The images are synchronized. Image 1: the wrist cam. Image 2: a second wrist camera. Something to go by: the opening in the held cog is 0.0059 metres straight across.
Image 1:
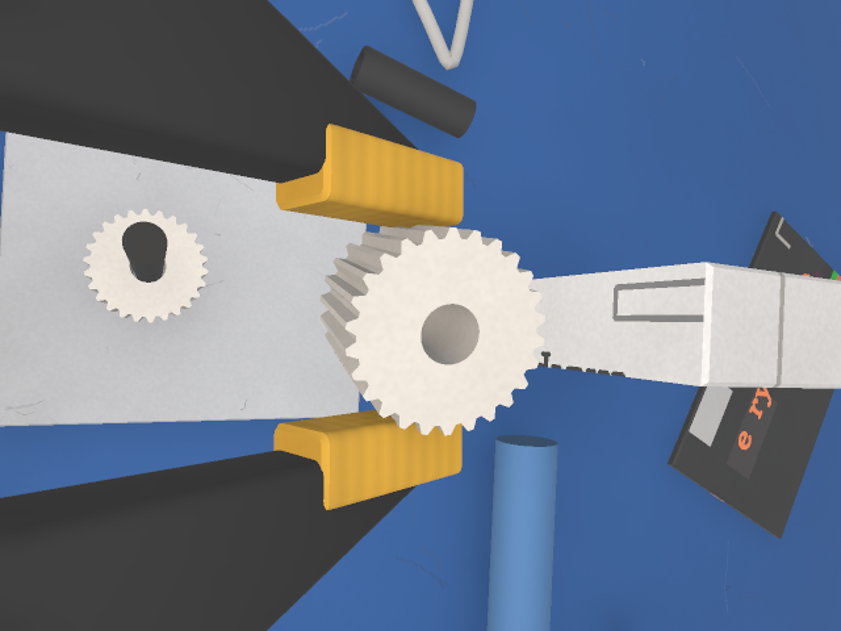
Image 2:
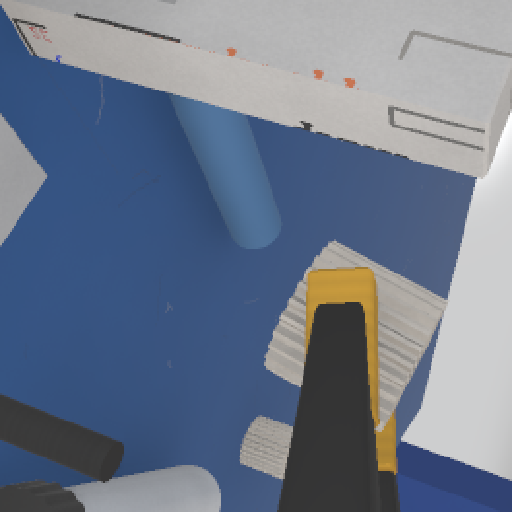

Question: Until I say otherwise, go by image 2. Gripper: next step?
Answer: Tilt the held cog's rear end 9 degrees up in the image and 8 degrees toward the camera, pivoting on its leading end. Shift the held cog 27 mm down in the image and 13 mm toward the camera. Then push it straight on.
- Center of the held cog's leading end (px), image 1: x=401, y=305
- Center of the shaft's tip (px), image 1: x=145, y=242
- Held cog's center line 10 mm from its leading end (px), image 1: x=425, y=319
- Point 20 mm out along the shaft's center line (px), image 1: x=141, y=216
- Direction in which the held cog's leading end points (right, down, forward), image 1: [-0.29, -0.17, 0.94]
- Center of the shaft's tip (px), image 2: x=112, y=461
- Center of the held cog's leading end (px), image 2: x=301, y=304
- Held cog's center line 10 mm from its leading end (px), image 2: x=363, y=337
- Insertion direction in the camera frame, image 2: [-0.93, -0.27, 0.25]
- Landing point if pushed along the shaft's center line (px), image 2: x=228, y=280
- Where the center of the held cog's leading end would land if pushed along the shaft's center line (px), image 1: x=370, y=307
